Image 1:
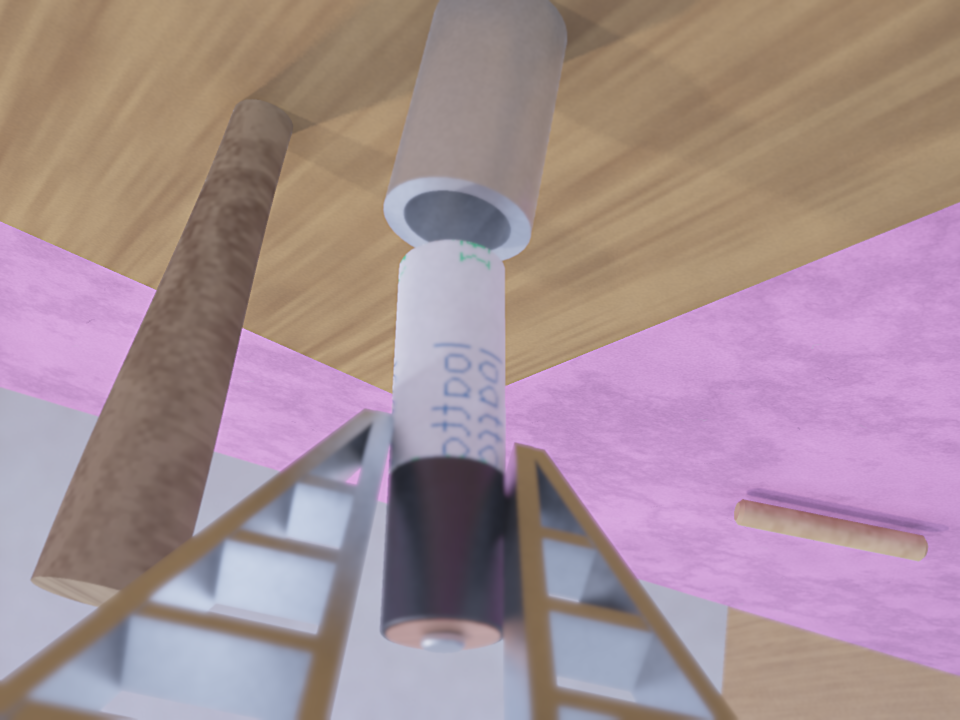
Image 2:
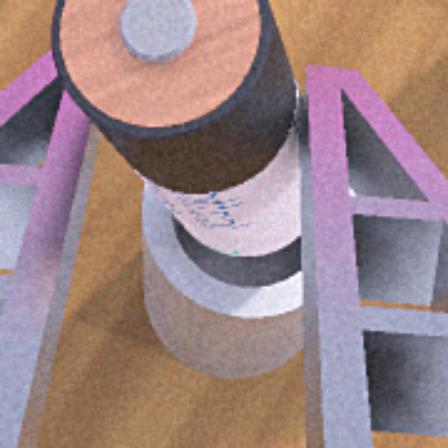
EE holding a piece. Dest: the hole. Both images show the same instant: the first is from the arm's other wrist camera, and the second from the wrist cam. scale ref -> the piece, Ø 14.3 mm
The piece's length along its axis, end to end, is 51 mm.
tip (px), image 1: (452, 268)
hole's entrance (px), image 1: (457, 222)
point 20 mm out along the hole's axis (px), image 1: (428, 350)
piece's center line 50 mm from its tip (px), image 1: (443, 636)
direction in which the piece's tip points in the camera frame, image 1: [0.01, -0.87, 0.49]
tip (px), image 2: (247, 179)
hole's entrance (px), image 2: (250, 208)
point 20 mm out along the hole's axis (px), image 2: (263, 147)
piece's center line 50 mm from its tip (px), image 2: (159, 27)
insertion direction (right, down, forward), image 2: [-0.06, 0.40, 0.92]
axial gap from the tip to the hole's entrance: 0.0068 m
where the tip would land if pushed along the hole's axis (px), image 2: (243, 198)
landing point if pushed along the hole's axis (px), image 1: (461, 227)

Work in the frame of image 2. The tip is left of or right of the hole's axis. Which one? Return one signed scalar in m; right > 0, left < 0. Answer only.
-0.0007

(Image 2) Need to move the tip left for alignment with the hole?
no

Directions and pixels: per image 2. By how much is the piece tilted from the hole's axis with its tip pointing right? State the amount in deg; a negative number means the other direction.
9

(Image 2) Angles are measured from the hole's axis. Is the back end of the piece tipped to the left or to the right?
left

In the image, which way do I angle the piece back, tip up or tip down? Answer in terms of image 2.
Tip down

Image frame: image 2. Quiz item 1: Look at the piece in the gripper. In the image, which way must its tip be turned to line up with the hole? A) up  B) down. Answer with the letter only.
B

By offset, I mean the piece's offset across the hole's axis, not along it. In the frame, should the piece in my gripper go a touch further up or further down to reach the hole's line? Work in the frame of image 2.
down

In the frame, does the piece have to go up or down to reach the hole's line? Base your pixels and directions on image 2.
It has to go down in the frame.

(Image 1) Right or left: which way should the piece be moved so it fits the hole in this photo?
left

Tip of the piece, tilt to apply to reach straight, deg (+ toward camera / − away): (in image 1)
5°

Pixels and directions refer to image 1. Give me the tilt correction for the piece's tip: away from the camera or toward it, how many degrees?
Toward the camera, 5°
